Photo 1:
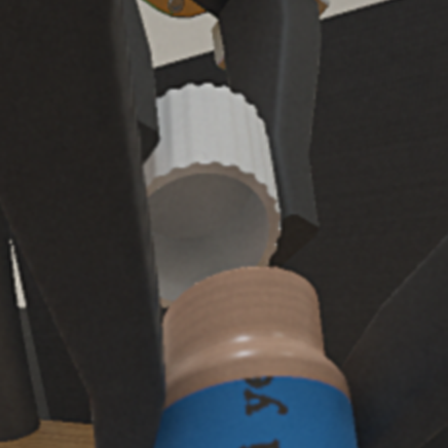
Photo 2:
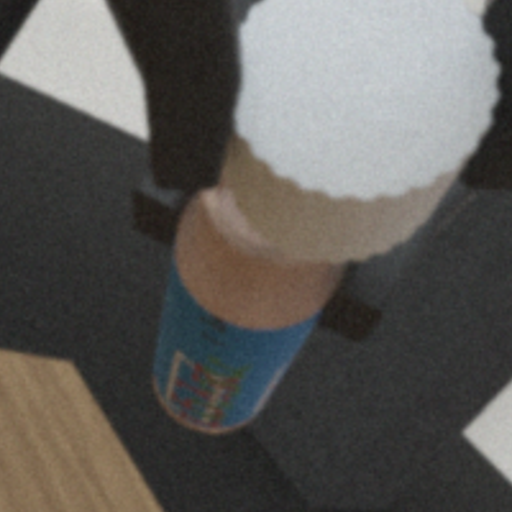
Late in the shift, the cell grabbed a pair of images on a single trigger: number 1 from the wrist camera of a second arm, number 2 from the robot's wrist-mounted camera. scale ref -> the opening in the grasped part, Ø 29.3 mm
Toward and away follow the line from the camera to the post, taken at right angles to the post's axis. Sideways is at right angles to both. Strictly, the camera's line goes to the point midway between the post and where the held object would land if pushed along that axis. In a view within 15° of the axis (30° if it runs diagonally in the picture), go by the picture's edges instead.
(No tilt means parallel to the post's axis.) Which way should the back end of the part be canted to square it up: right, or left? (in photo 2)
It should be canted right.
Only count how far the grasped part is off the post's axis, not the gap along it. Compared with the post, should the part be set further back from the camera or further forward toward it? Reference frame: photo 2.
Further back
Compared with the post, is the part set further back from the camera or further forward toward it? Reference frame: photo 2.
Further forward
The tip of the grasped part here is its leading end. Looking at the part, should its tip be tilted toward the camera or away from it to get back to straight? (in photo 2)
toward
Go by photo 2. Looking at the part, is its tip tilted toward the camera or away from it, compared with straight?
away
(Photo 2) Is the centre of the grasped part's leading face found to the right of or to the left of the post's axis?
right
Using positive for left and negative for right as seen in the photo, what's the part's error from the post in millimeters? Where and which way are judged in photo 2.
-5.8 mm
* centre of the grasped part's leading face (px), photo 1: [195, 244]
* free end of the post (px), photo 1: [237, 317]
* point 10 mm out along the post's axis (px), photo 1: [234, 273]
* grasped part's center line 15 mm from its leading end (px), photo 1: [192, 198]
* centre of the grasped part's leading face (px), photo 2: [332, 161]
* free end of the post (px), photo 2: [280, 193]
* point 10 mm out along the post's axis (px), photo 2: [292, 162]
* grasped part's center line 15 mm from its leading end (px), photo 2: [346, 115]
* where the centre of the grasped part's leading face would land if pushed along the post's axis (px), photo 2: [303, 225]
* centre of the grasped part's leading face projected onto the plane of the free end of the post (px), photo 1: [200, 330]
